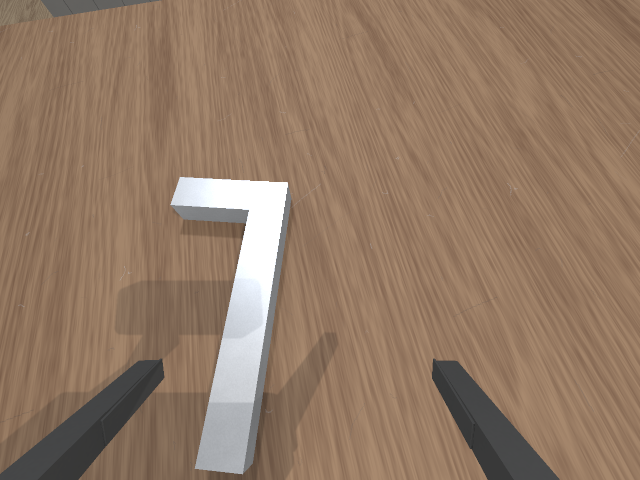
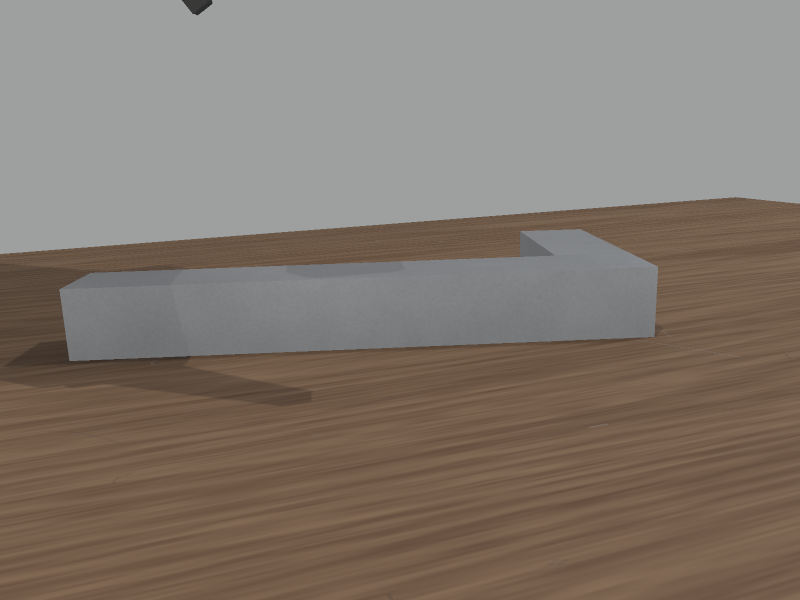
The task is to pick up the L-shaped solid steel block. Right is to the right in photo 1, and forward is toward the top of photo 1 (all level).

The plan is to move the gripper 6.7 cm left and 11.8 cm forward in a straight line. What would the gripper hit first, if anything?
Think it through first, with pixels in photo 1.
Path of the gripper's tip: [296, 368] to [162, 95]
Height above the table: 9.2 cm to 9.2 cm
Nothing is in the way.
Answer: Nothing
